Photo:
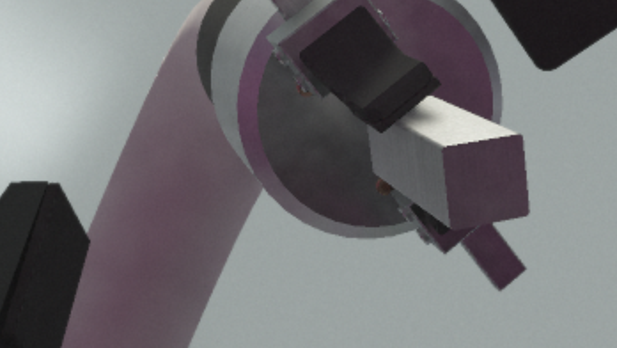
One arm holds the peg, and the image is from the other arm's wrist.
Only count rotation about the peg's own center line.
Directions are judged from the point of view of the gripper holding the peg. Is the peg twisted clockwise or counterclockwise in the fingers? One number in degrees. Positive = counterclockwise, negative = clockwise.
31

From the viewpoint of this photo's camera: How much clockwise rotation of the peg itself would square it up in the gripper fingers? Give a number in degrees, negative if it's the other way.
-31

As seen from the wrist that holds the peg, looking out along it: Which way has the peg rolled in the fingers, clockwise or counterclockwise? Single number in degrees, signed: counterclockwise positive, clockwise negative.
31
